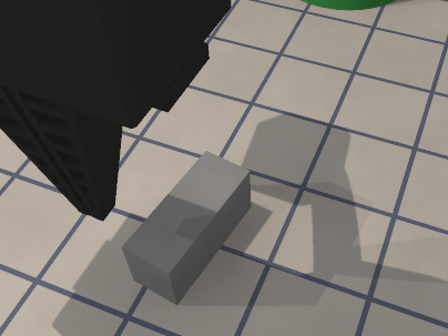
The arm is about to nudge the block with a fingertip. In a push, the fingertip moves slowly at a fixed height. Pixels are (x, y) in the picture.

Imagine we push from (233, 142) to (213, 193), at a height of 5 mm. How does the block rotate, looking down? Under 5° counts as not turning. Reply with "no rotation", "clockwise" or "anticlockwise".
no rotation
